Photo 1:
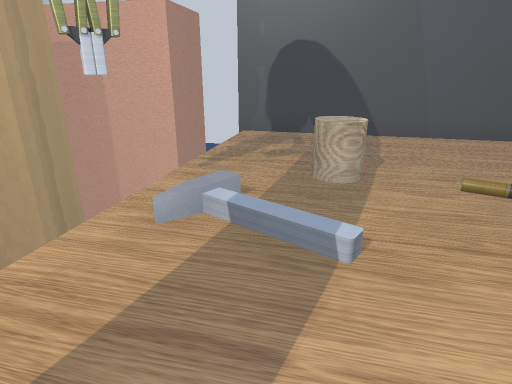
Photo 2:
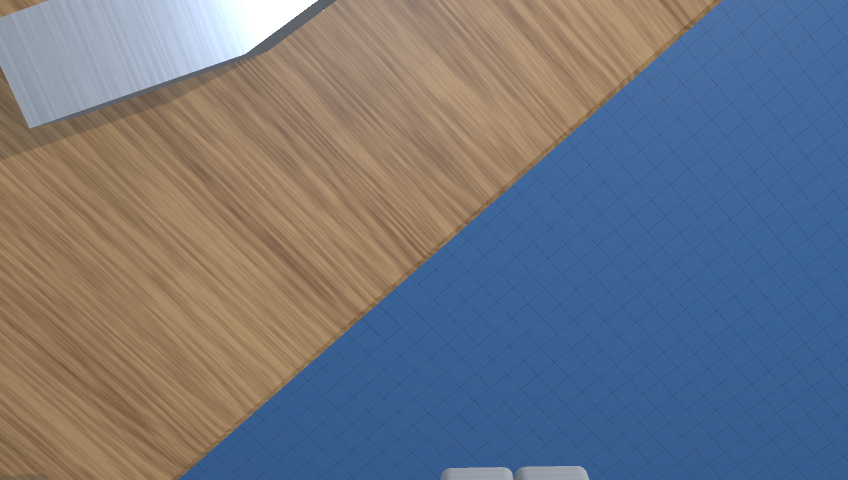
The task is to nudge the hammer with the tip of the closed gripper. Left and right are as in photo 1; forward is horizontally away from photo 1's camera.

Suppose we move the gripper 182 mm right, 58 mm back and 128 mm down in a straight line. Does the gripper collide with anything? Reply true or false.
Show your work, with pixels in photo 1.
Path of the gripper's tip: (96, 74) to (291, 226)
Height above the table: 126 mm to -2 mm
After 193 mm, a finger hits the hammer at (256, 199).
Answer: true
